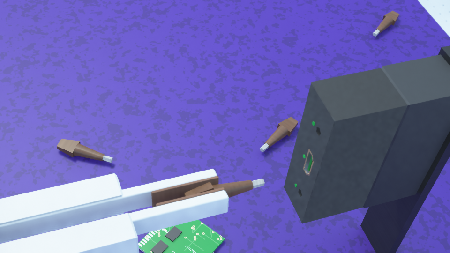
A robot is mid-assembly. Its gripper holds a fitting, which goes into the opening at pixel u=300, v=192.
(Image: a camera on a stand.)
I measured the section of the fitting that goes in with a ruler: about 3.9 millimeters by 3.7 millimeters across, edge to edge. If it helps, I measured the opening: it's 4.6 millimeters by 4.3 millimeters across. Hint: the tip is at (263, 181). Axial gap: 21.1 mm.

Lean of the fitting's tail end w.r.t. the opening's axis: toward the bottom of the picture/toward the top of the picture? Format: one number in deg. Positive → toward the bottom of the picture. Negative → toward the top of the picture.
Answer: 0

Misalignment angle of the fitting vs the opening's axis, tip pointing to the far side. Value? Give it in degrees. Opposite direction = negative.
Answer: 0

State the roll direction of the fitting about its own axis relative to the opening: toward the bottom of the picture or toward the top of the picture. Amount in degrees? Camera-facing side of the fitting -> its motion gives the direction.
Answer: Hard to tell from this view: probably between 26° up and 35° down. A closer look or another angle would help.

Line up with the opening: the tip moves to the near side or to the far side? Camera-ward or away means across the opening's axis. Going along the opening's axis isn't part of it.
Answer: Far side

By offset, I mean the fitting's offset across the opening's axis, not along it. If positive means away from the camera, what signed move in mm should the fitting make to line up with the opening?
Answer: +8.1 mm
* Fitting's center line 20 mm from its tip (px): (226, 190)
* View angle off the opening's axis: 68°
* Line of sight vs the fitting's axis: 71°
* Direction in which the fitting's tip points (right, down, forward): [0.94, -0.20, 0.28]
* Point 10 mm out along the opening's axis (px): (282, 197)
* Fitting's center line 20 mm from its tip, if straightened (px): (226, 190)
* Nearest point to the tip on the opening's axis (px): (263, 202)
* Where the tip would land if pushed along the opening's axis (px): (300, 172)
